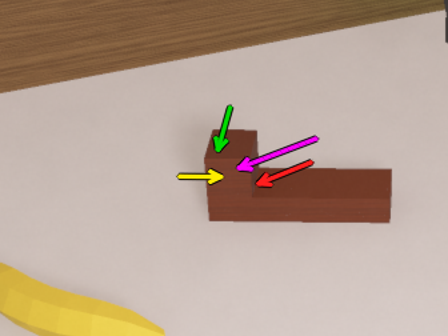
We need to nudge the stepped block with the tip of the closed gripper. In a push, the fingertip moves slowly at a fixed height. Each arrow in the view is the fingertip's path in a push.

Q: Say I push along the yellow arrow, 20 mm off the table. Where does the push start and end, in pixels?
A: From (179, 176) to (220, 176)

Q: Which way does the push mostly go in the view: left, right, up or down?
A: right

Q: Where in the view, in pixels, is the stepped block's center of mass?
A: (282, 186)

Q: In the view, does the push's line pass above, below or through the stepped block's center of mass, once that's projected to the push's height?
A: Through it

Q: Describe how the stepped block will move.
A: It slides along with almost no turn.
